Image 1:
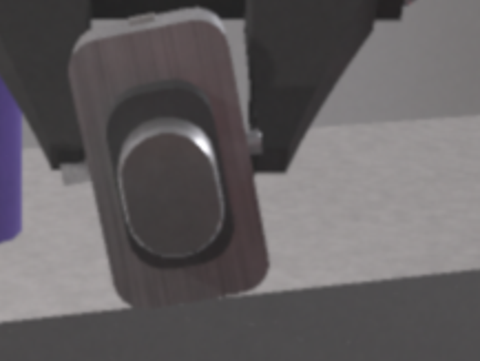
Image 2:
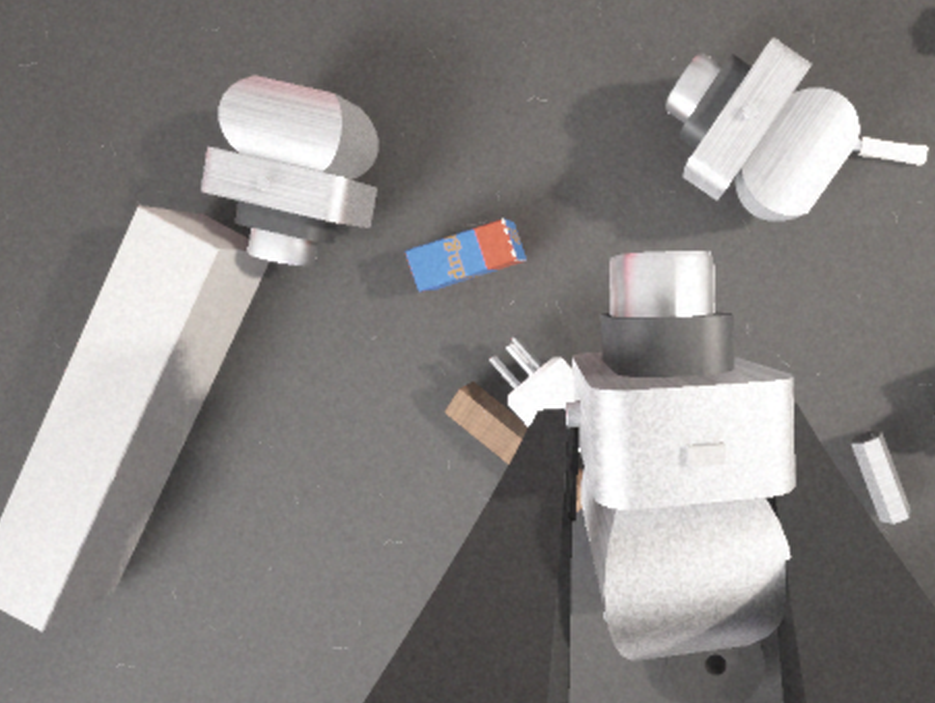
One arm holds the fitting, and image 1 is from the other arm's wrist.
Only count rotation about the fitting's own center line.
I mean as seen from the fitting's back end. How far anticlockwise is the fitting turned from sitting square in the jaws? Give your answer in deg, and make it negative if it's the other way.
-12

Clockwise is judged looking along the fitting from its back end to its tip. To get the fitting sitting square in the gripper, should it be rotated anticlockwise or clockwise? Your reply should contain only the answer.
Anticlockwise
